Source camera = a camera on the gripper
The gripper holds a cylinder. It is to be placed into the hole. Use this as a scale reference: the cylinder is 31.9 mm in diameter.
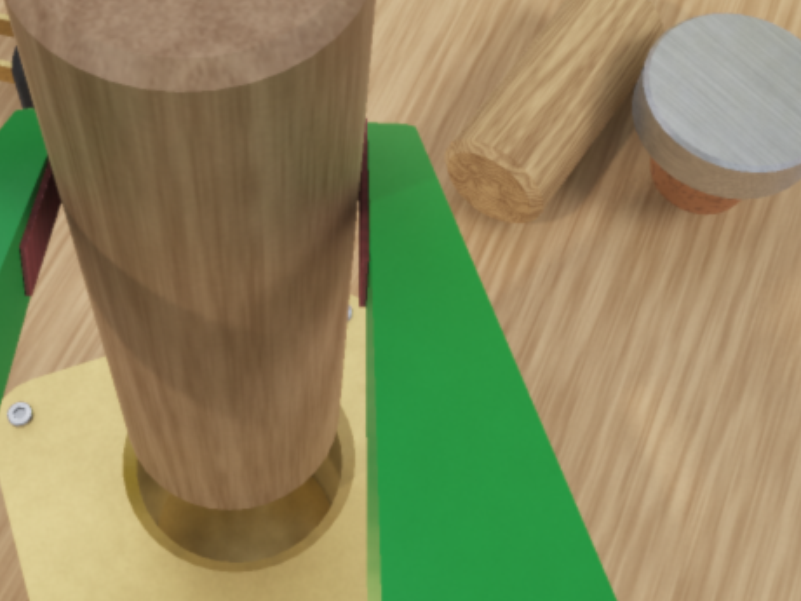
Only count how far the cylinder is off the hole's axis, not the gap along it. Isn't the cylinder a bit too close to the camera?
No
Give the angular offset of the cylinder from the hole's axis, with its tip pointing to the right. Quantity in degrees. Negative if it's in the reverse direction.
0
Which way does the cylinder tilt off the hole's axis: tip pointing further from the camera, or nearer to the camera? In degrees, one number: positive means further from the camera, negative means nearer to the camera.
0
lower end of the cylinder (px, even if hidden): [233, 410]
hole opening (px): [239, 456]
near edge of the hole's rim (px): [248, 558]
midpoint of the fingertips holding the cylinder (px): [218, 134]
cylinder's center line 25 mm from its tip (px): [227, 340]
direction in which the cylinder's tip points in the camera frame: [-0.05, 0.51, 0.86]
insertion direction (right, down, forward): [-0.05, 0.51, 0.86]
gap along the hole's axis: 10.7 mm
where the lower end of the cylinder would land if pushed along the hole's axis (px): [236, 436]
